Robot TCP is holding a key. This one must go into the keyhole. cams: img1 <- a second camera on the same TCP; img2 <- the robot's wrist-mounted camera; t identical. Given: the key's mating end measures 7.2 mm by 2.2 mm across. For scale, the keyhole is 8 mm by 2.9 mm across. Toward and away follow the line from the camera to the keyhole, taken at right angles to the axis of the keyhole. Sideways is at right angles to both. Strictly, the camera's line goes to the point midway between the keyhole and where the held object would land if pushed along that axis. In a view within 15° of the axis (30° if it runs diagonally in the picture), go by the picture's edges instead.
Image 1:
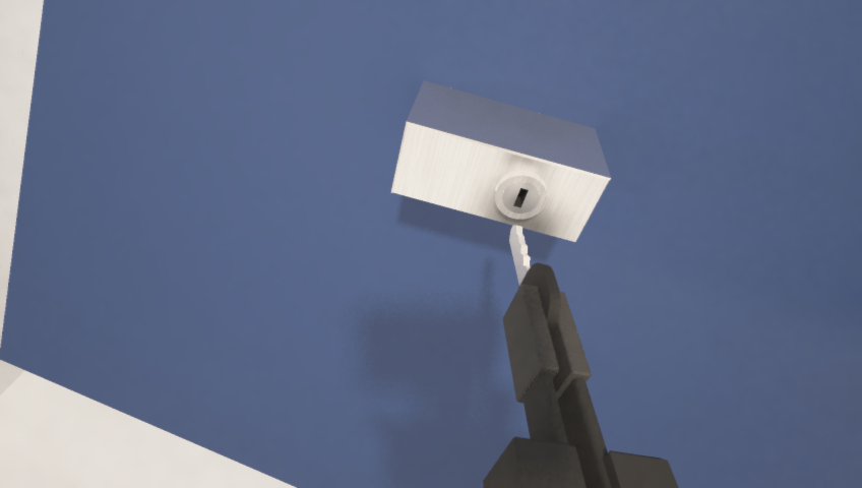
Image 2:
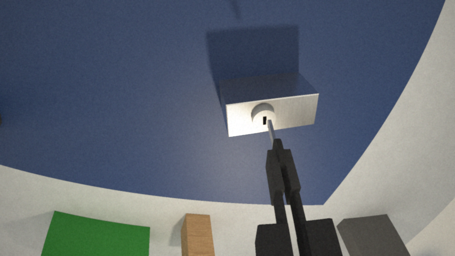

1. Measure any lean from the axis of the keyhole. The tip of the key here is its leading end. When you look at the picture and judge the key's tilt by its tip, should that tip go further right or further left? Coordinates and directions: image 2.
The tip should go further left.

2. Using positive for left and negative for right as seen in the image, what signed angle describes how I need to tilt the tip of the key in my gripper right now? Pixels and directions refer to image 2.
8°

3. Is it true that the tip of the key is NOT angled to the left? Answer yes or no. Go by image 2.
yes

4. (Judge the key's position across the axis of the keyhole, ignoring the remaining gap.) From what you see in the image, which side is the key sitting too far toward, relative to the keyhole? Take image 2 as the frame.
The right

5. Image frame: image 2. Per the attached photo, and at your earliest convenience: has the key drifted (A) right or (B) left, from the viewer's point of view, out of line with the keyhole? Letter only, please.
A

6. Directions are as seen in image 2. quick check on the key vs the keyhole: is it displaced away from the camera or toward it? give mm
toward the camera, 6.0 mm

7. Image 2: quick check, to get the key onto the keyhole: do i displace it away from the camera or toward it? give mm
away from the camera, 6.0 mm
